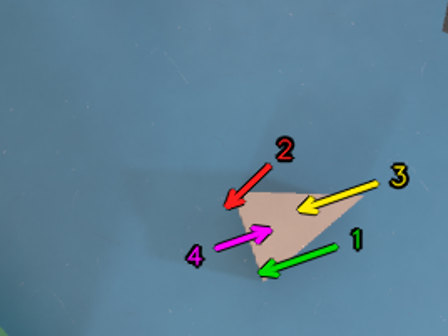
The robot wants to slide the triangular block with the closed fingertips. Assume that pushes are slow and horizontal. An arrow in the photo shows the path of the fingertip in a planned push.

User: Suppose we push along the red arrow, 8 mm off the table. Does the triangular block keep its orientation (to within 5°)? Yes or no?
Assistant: No
